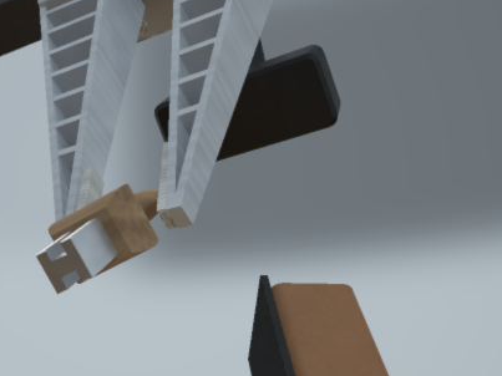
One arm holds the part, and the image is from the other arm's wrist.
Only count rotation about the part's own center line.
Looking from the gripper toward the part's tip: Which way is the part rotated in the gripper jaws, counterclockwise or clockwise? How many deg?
11 deg clockwise

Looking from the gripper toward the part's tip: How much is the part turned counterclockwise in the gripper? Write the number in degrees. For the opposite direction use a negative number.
-11

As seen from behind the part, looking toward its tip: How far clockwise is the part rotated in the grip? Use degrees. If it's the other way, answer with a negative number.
11

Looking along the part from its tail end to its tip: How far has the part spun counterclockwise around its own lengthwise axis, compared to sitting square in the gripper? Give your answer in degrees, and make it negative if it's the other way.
-11
